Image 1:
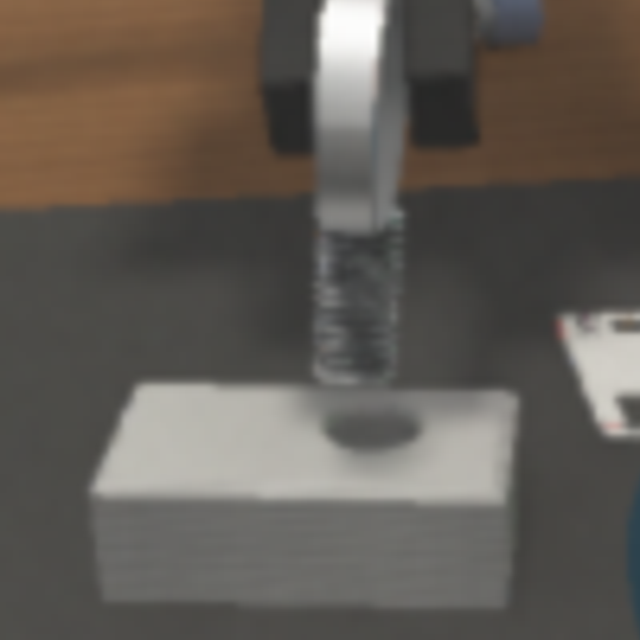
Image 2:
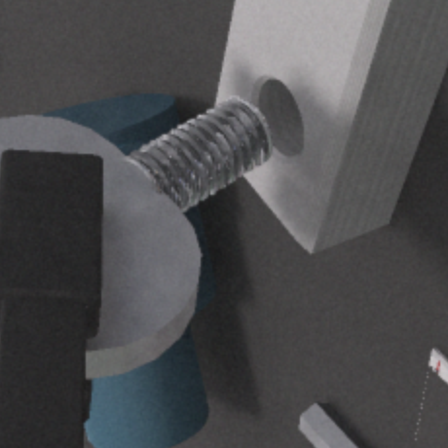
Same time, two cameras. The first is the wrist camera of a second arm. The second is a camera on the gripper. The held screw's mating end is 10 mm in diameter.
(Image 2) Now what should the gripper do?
Swing the held screw's back end 9° toward the top of the picture and 3° further from the camera, pivoting on its tip. Move the held screw 2.7 mm further from the camera. Then push it straight in.
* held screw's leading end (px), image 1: [354, 373]
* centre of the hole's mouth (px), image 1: [372, 426]
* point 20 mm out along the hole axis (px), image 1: [365, 263]
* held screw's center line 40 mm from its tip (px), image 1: [368, 14]
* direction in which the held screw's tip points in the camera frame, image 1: [-0.07, 0.90, 0.43]
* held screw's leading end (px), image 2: [249, 129]
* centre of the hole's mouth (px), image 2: [276, 119]
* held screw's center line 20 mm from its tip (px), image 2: [130, 197]
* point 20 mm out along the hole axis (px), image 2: [149, 164]
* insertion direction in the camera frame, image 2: [0.87, -0.33, 0.36]
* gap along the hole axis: 5.9 mm
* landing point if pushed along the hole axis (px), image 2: [286, 116]
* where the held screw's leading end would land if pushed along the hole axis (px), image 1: [356, 419]
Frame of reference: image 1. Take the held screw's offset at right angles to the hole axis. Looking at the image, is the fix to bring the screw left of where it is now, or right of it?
The fix is to bring it right.
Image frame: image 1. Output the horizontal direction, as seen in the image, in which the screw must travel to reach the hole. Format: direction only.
right
